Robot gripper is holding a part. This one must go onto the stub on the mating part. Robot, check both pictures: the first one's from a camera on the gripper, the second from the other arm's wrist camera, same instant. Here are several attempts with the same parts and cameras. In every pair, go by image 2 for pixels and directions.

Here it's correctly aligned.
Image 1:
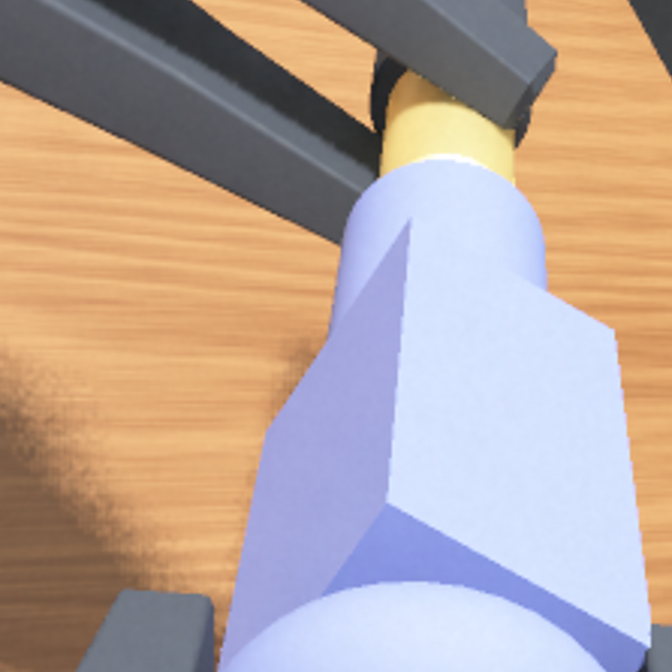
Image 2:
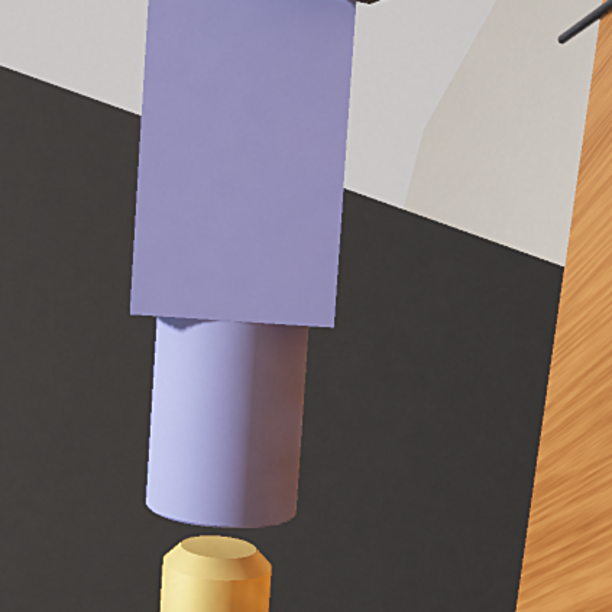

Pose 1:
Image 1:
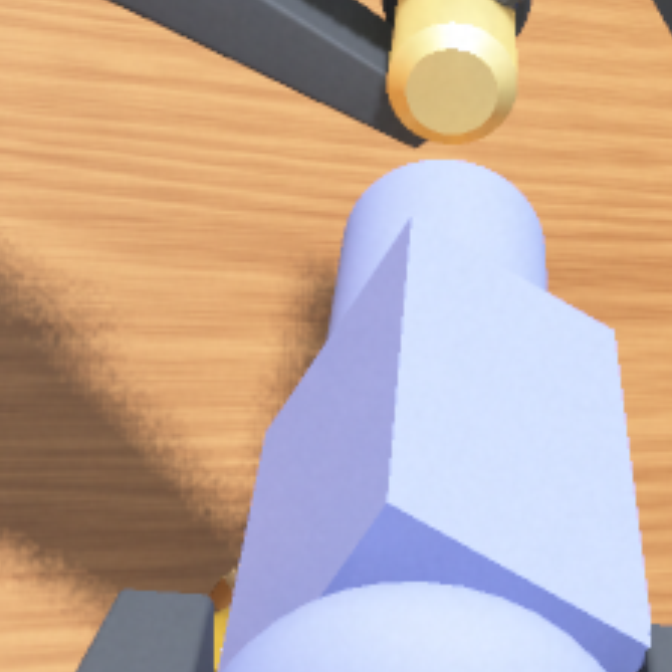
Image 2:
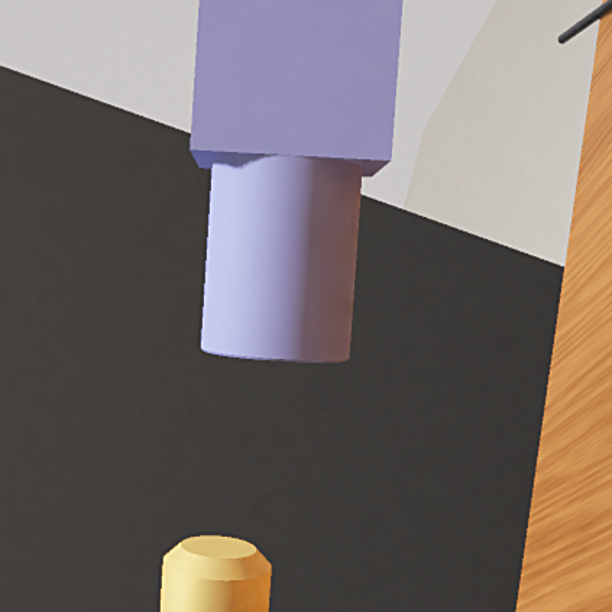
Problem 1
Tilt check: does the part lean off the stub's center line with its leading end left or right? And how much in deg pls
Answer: 0°
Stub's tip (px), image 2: [218, 546]
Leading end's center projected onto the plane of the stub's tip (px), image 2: [262, 543]
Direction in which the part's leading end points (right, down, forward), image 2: [-0.06, 1.00, 0.05]

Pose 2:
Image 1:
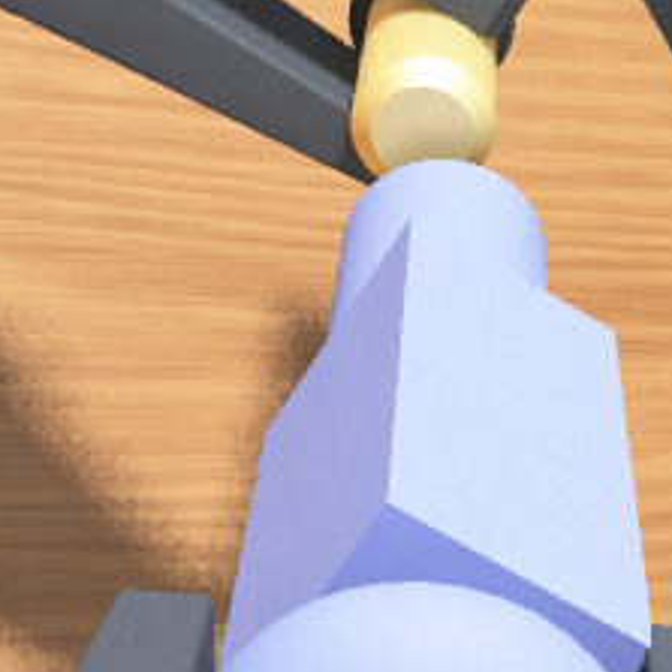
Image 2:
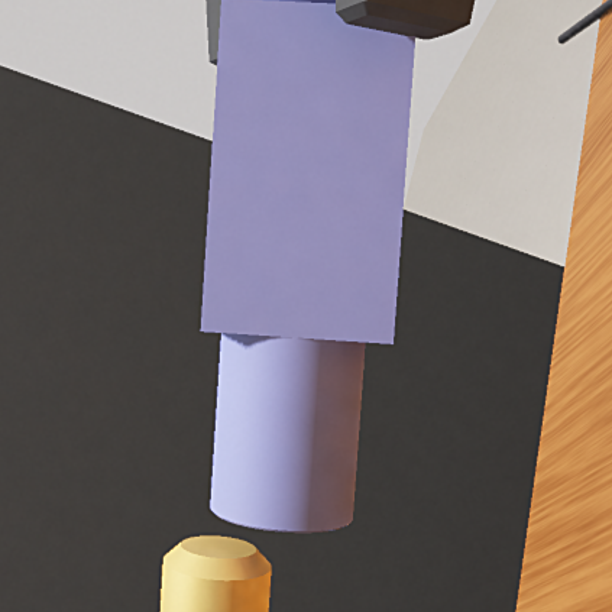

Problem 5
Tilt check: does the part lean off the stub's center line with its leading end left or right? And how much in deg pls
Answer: 0°
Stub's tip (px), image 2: [218, 546]
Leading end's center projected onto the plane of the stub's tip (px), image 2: [279, 536]
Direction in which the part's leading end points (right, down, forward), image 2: [-0.06, 1.00, 0.05]

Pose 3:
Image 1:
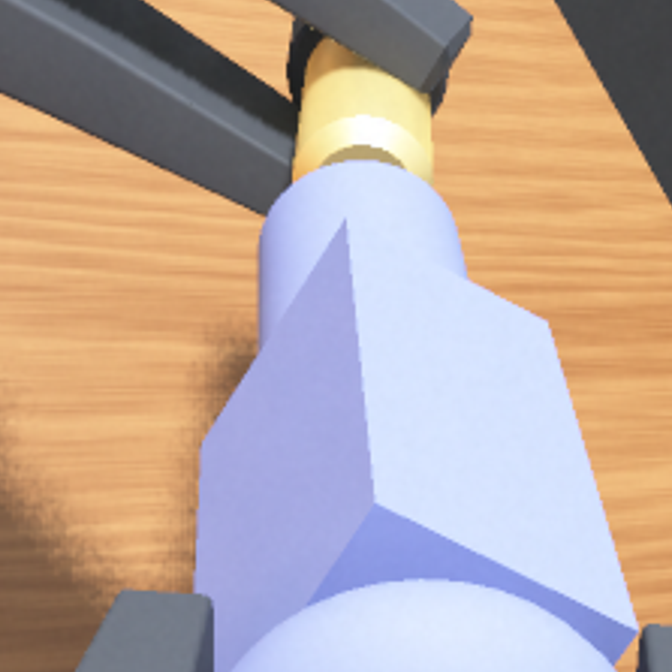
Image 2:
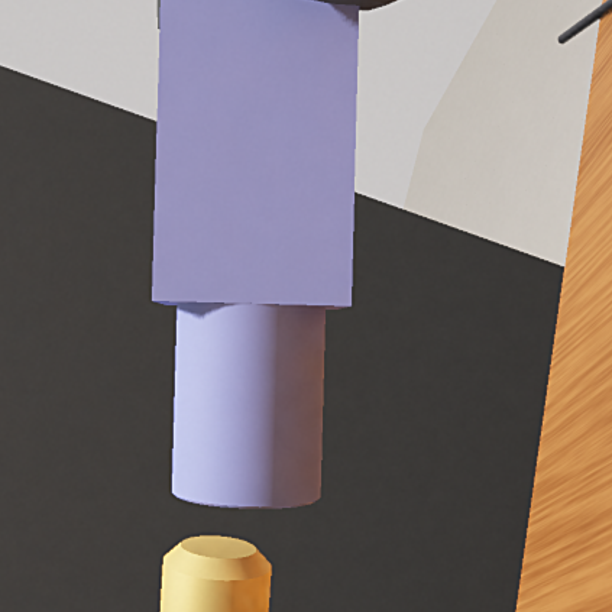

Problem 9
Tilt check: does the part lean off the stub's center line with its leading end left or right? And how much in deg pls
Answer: Right, 2°
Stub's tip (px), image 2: [218, 546]
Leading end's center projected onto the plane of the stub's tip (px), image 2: [242, 545]
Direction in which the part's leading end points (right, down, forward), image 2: [-0.03, 1.00, -0.01]

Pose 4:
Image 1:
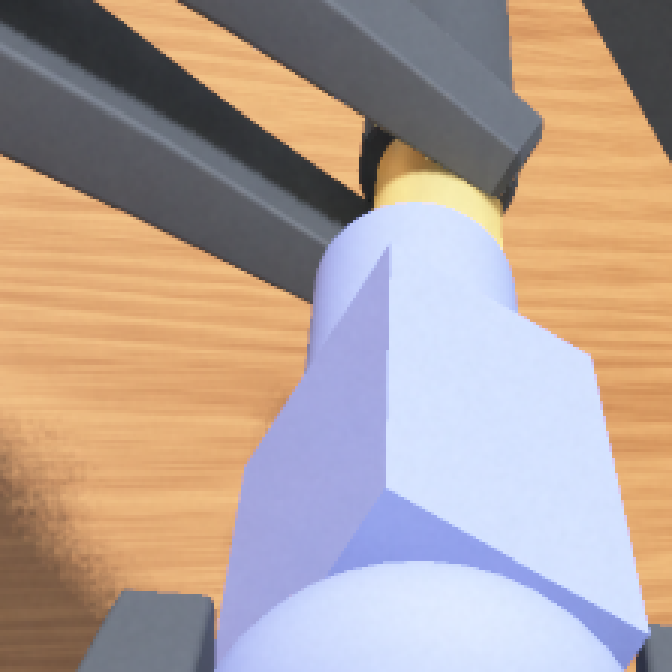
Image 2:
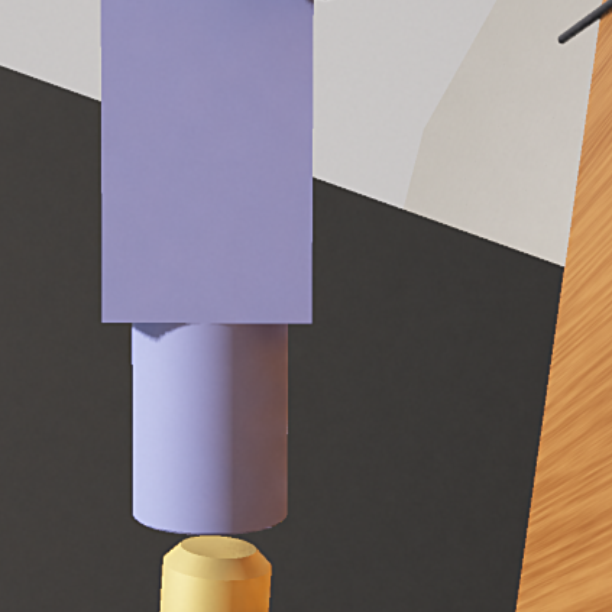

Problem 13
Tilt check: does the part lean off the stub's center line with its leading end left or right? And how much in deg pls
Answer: Right, 4°
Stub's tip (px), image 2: [218, 546]
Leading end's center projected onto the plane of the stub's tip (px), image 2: [207, 552]
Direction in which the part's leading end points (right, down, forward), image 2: [0.00, 1.00, 0.05]
